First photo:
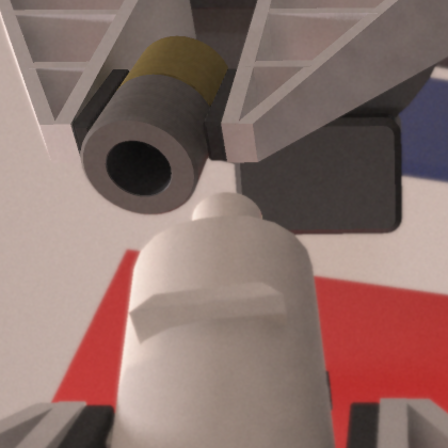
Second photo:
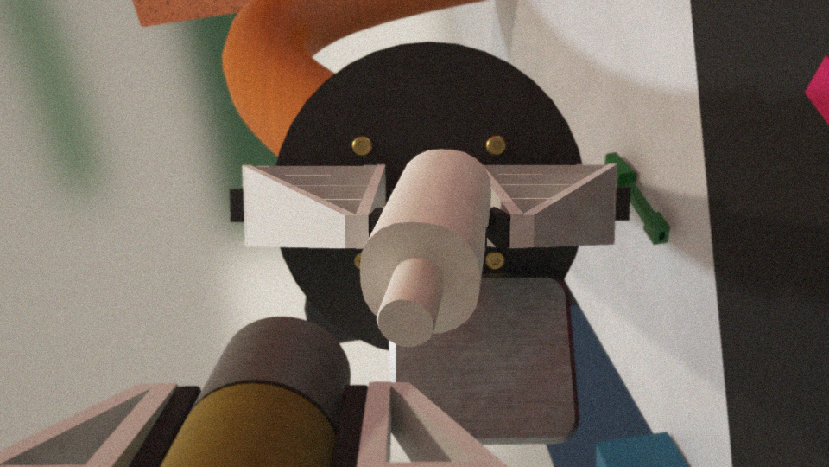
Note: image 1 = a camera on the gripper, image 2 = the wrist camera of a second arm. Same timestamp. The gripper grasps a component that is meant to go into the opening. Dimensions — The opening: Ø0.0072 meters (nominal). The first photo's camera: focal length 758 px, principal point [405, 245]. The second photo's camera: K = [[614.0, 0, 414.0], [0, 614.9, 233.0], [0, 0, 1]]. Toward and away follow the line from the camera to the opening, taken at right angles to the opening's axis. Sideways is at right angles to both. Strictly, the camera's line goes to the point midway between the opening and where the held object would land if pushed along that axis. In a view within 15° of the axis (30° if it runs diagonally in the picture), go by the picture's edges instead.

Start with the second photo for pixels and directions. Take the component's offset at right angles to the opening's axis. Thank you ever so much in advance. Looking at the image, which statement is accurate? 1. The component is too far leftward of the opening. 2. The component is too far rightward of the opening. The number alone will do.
2
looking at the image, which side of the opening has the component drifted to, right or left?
right
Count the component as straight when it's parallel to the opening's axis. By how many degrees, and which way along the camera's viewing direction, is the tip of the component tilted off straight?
7° away from the camera
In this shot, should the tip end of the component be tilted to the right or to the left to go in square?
It should be tilted to the right.
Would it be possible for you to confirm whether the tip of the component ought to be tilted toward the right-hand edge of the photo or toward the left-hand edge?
It ought to be tilted toward the right-hand edge.
